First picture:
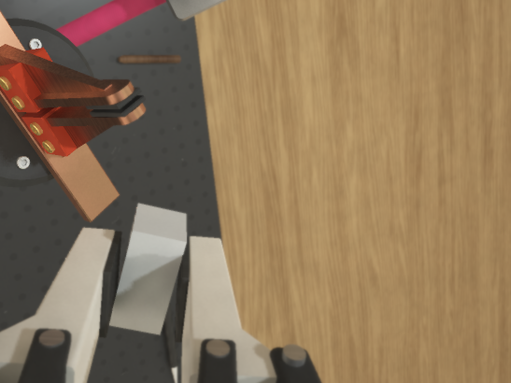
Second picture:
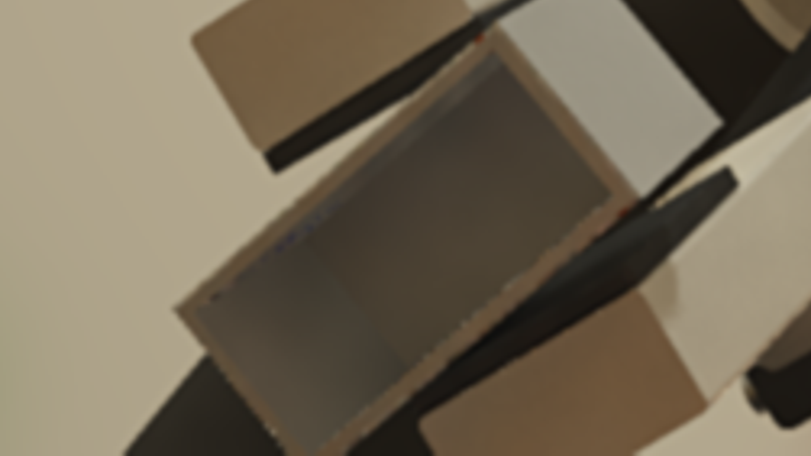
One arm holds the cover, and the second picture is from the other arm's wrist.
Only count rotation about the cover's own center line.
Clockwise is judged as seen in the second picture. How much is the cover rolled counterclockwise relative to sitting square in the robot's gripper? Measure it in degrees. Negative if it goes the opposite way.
+8.6
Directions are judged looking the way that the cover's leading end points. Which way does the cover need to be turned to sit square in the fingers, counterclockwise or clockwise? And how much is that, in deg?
8.6° counterclockwise
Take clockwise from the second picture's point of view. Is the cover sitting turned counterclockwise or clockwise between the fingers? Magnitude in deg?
8.6° counterclockwise
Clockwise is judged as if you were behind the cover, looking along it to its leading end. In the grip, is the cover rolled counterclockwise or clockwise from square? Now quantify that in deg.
8.6° clockwise
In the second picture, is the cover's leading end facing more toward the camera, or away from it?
toward
